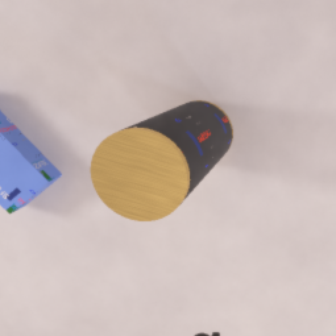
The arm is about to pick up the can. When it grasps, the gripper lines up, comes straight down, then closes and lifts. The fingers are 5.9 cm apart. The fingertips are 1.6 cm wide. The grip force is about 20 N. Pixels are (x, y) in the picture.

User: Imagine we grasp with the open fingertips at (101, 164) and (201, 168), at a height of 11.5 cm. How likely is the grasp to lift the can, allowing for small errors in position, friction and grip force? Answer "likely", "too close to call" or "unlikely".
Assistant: likely
